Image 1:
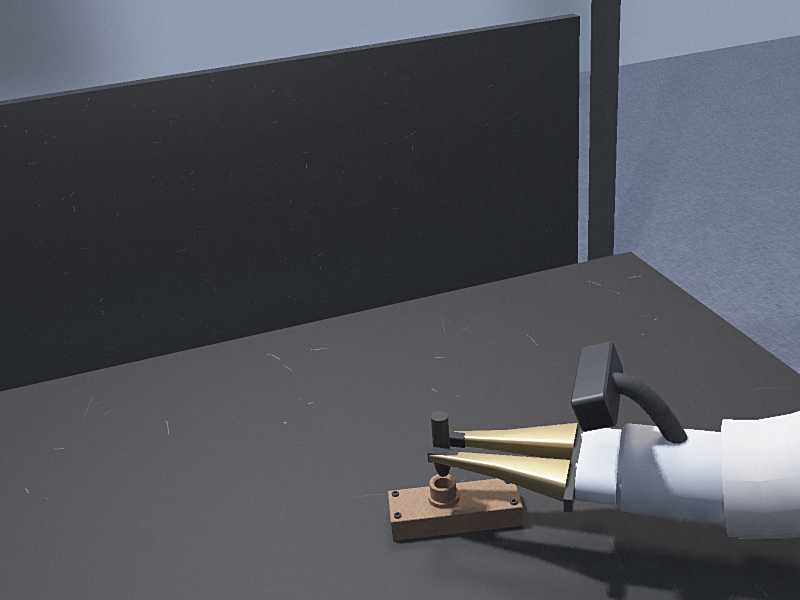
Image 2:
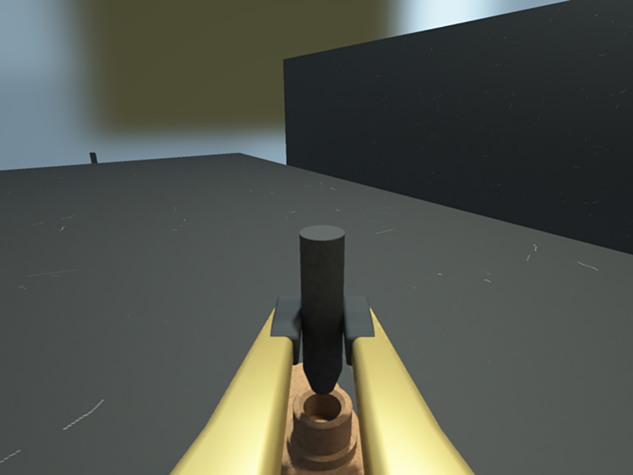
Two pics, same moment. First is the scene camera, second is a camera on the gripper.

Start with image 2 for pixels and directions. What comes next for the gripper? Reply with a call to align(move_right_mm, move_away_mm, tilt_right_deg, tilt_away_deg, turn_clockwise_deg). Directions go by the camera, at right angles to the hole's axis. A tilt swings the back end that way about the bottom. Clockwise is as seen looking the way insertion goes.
align(-0.1, 1.1, 0, 1, 0)
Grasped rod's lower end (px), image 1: (443,473)
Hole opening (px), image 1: (442,481)
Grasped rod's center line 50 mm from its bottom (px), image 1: (439,418)
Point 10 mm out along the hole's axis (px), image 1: (441,471)
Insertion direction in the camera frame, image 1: [0.09, 0.88, 0.47]
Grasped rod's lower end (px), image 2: (322,386)
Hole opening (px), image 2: (322,403)
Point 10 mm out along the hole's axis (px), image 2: (322,379)
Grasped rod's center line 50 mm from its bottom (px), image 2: (322,241)
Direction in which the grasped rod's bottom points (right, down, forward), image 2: [0.01, 0.94, 0.35]
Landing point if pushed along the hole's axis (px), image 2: (322,406)
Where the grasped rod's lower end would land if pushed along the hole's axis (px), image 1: (444,482)
